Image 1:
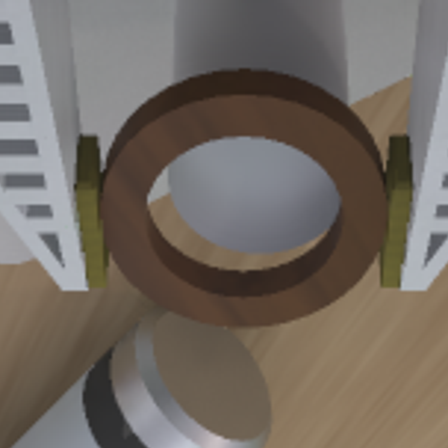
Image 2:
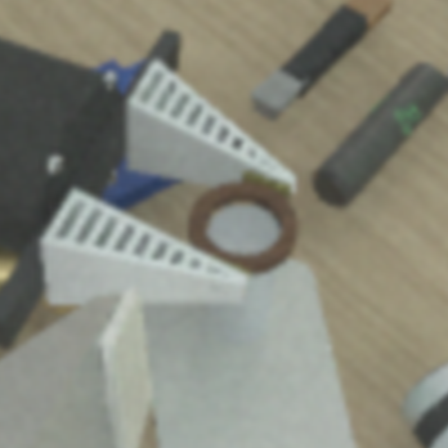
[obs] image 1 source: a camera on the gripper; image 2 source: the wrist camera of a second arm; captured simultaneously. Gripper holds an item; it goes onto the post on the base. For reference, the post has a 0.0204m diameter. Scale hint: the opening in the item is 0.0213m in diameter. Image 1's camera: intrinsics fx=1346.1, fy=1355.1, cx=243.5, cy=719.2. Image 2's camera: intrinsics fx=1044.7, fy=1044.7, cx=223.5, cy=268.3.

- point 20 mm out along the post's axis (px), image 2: (248, 187)
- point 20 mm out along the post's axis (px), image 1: (261, 315)

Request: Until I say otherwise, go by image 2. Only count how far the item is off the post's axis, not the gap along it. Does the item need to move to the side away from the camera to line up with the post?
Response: Yes
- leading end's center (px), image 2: (242, 232)
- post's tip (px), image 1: (260, 180)
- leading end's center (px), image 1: (243, 195)
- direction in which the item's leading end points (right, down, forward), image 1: [0.00, -0.88, 0.48]
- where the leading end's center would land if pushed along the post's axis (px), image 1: (243, 181)

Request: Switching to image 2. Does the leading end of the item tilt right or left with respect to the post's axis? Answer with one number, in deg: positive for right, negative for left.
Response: 0
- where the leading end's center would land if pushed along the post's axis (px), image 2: (242, 237)
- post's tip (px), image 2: (244, 232)
